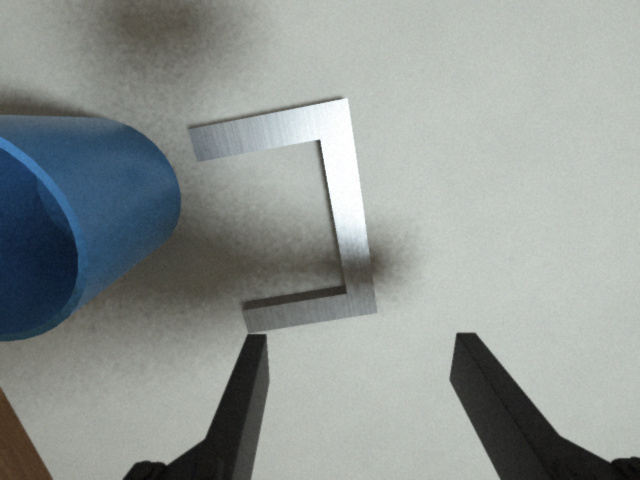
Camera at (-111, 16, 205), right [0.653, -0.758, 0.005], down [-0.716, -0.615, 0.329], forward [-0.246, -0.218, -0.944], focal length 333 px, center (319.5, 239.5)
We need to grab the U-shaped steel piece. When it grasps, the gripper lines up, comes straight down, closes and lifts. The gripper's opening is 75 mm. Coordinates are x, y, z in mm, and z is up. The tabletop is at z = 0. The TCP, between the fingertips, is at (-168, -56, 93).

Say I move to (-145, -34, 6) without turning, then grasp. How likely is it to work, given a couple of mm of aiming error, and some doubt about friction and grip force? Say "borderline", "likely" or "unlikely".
likely

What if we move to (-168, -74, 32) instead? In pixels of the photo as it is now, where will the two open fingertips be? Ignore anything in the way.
(307, 305) and (433, 305)

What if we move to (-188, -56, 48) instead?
(256, 327) and (393, 326)
